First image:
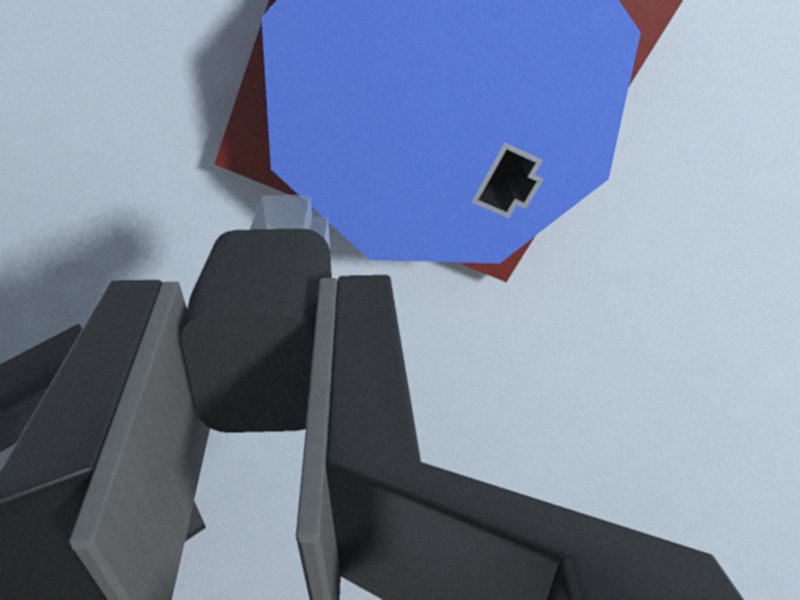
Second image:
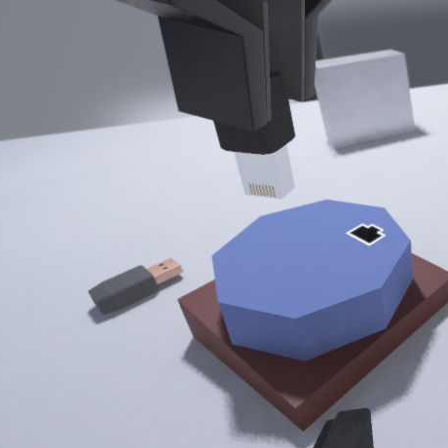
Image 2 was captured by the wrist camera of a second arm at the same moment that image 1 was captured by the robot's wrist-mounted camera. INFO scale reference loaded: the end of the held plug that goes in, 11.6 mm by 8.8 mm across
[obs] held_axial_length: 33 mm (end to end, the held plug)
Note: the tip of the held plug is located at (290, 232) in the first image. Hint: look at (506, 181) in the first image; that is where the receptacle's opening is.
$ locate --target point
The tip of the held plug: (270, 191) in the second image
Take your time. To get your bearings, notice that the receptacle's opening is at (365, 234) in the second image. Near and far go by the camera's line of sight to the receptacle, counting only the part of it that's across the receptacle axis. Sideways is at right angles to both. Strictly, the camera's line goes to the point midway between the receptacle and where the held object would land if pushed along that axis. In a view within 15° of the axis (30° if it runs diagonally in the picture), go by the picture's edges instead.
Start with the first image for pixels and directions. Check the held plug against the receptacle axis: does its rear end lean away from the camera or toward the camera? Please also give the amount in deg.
0 degrees
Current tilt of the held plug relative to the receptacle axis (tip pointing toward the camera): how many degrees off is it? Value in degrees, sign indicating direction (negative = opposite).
0
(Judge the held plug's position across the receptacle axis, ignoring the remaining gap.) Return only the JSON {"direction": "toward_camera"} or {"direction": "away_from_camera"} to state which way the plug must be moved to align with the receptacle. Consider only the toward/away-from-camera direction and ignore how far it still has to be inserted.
{"direction": "away_from_camera"}
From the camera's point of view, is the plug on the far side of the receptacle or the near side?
The near side
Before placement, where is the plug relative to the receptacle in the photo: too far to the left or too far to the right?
It's too far to the left.
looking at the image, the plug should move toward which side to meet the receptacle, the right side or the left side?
the right side
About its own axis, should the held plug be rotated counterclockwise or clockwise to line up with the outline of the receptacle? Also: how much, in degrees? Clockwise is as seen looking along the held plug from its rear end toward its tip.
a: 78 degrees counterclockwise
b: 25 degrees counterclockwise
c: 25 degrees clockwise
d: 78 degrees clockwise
c
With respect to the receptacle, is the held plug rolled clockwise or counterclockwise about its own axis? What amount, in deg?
counterclockwise, 25 degrees
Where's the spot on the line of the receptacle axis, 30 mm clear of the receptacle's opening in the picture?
(536, 250)
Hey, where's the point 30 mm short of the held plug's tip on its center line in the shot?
(258, 358)
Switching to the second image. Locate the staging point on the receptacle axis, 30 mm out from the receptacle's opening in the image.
(357, 166)
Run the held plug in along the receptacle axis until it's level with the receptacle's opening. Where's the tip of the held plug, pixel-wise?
(294, 296)
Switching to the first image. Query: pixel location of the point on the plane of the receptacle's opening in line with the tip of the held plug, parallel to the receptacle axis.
(313, 142)
